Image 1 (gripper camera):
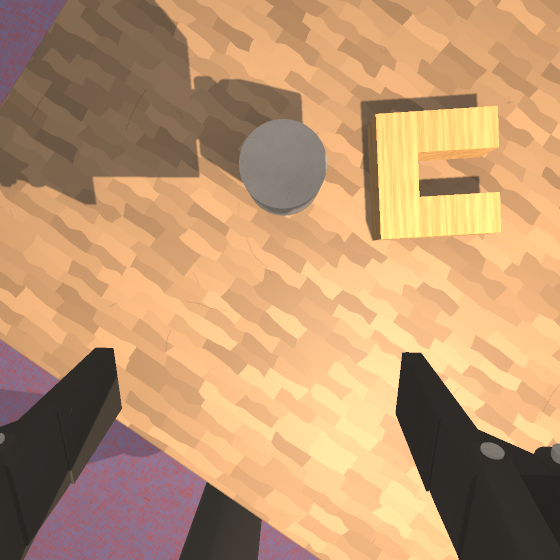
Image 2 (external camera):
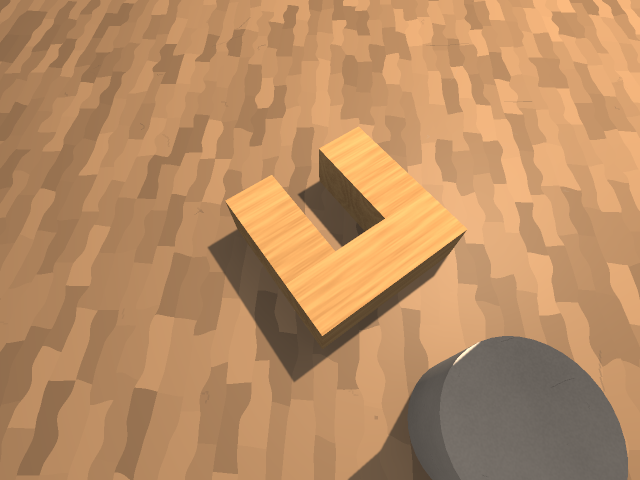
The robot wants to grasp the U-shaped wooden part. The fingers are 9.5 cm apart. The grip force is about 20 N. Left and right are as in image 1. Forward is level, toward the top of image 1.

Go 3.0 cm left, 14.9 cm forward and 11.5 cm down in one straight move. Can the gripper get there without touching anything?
Yes
